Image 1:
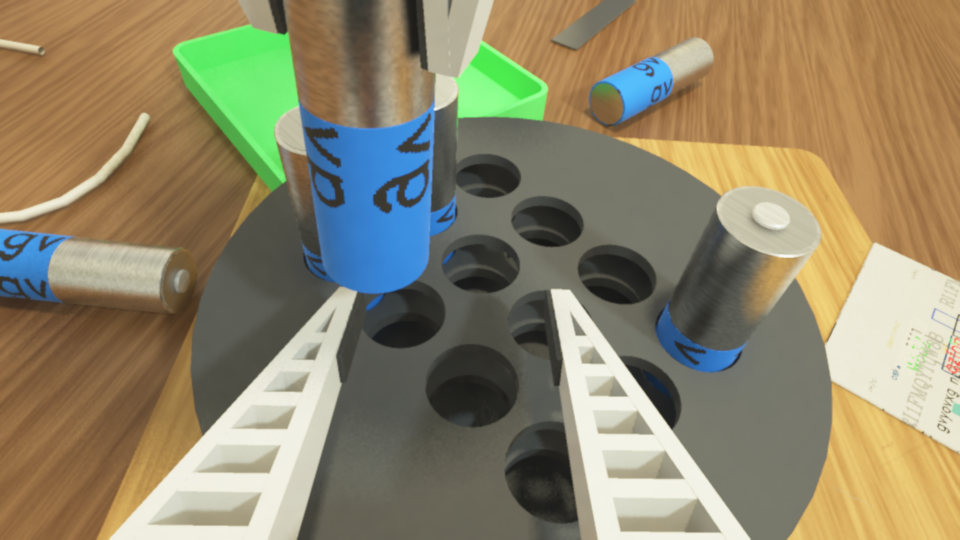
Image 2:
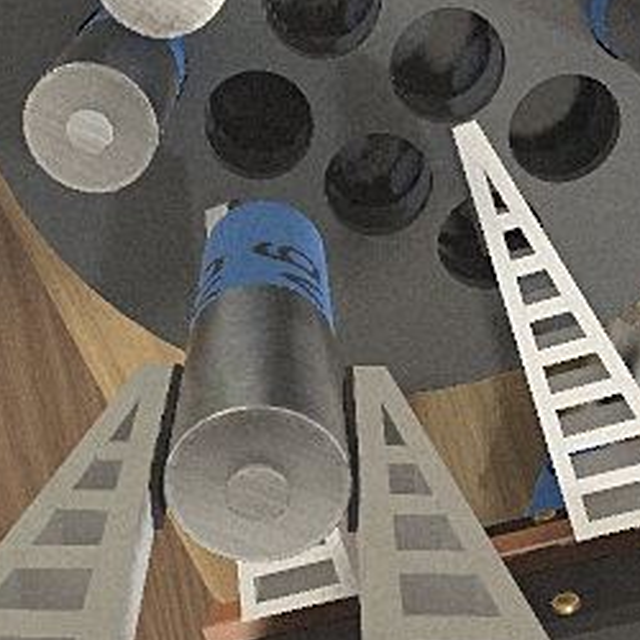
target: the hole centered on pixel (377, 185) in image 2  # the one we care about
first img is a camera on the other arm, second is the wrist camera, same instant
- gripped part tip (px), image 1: (376, 255)
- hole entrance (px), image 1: (472, 383)
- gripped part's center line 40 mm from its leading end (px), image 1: (366, 67)
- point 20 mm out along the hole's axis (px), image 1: (476, 336)
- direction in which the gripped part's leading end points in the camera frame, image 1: [-0.09, 0.69, 0.72]
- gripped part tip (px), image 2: (264, 257)
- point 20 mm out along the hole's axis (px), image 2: (385, 223)
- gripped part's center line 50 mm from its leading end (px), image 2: (260, 399)
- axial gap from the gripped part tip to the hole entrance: 35.4 mm
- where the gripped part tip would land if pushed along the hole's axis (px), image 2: (269, 185)
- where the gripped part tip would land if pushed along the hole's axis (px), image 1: (387, 351)
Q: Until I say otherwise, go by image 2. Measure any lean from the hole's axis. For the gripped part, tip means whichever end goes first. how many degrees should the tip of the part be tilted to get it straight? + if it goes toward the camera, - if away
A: +3°
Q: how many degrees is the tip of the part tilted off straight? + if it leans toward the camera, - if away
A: -3°
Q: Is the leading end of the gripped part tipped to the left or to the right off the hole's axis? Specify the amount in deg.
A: left, 1°
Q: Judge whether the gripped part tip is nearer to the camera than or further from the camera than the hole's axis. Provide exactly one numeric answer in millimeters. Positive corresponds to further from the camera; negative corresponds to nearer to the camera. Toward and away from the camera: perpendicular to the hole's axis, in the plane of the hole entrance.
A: -1.8
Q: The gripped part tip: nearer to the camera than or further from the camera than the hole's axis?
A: nearer
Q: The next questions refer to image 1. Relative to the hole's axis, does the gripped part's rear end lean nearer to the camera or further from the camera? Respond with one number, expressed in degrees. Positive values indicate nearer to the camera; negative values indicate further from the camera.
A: -3
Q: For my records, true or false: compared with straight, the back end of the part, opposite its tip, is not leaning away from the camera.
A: False
